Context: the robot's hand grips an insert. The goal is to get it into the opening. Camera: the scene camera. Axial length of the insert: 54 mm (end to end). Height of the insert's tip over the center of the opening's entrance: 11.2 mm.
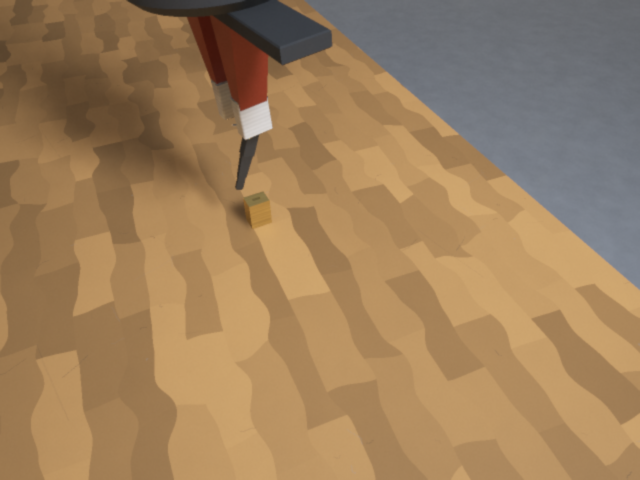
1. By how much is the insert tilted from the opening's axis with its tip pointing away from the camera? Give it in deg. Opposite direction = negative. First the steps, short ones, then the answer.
Tip at [238, 189]
20 mm back along its center line: [246, 157]
If it were straight, that would be at [233, 158]
The difference has a component of 1.2 px away from the camera
At about 1.11 px/mm, that's 1.2 / 1.11 = 1.1 mm
Its back end leans asin(1.1 / 20) = 3° that way, so its tip points towards the camera
So: -3

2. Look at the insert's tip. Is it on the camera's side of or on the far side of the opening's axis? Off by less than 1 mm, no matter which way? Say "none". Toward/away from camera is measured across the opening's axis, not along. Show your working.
Tip at [238, 189], opening at [256, 198]
Gap along the axis ≈ 11.2 mm
Pushed straight in, it lands at [241, 205]
Its miss has a component of 4.5 px towards the camera
Scale that way ≈ 1.14 px/mm
Offset = 4.5 / 1.14 = 3.9 mm
So: Camera's side

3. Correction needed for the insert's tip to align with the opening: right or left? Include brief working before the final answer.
Tip at [238, 189], opening at [256, 198]
Gap along the axis ≈ 11.2 mm
Pushed straight in, it lands at [241, 205]
Its miss has a component of 15.7 px left
Scale that way ≈ 1.82 px/mm
Offset = 15.7 / 1.82 = 8.6 mm
So: Right

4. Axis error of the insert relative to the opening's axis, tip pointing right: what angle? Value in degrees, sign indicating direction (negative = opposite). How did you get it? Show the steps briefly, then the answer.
Tip at [238, 189]
20 mm back along its center line: [246, 157]
If it were straight, that would be at [233, 158]
The difference has a component of 12.1 px right
At about 1.99 px/mm, that's 12.1 / 1.99 = 6.1 mm
Its back end leans asin(6.1 / 20) = 18° that way, so its tip points left
So: -18

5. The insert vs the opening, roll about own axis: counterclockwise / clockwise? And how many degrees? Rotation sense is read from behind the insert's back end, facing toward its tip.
Hard to tell from this view: somewhere between 9 deg clockwise and 39 deg counterclockwise. I'd look again from closer, or from another side.

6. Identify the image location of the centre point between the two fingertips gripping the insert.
[245, 121]

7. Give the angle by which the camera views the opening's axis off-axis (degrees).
51

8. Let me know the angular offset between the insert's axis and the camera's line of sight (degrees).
57

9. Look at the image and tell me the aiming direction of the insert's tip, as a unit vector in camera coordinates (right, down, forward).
[-0.28, 0.76, 0.58]

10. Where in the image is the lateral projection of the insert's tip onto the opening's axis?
[254, 182]
